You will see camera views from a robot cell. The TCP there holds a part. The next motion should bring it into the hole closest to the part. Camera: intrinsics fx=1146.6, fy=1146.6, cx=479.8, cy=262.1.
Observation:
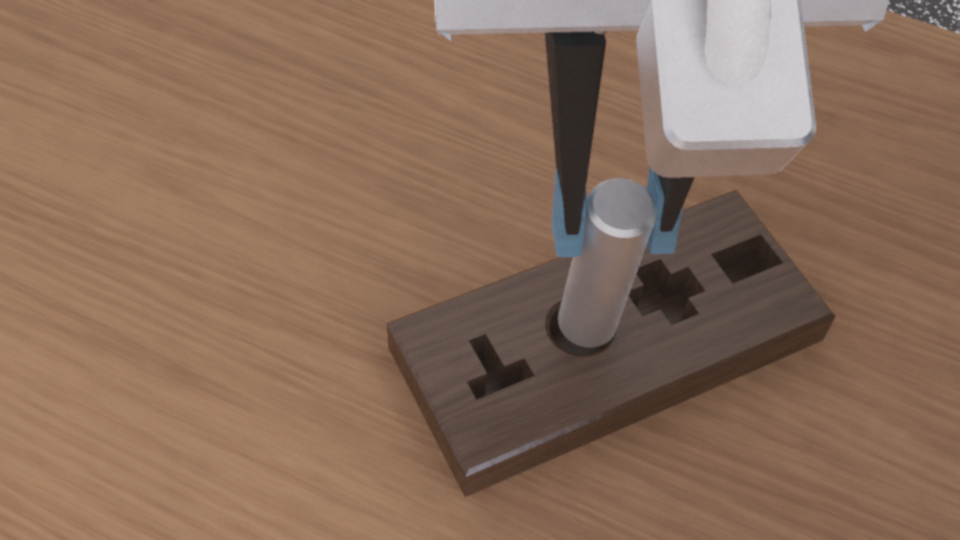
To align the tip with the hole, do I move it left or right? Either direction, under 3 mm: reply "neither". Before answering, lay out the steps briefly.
Tip at (587, 322), hole at (580, 325)
Gap along the axis ≈ 2.4 mm
Pushed straight in, it lands at (586, 325)
Its miss has a component of 5.6 px right
Scale that way ≈ 2.34 px/mm
Offset = 5.6 / 2.34 = 2.4 mm
Answer: neither
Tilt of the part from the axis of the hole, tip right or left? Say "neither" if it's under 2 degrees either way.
Left
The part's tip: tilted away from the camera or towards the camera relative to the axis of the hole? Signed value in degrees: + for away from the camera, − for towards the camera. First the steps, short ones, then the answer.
If it were straight, the part would be seen about 34° from end-on
It's seen about 28° from end-on
Its top leans 34 - 28 = 6° towards the camera, so its tip points away from the camera
Answer: +6
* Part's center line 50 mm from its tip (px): (604, 265)
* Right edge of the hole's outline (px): (611, 332)
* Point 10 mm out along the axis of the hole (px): (583, 313)
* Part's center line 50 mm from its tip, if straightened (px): (601, 253)
